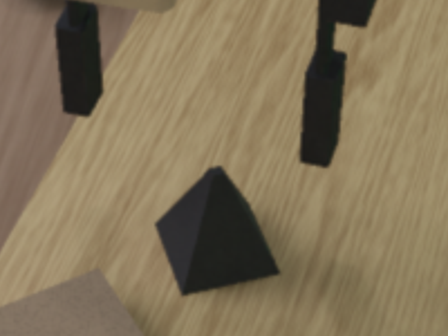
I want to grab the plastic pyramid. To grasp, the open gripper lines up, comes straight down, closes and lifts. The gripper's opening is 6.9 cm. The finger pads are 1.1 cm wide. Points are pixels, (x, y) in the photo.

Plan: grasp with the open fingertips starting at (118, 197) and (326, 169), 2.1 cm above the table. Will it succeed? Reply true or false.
true
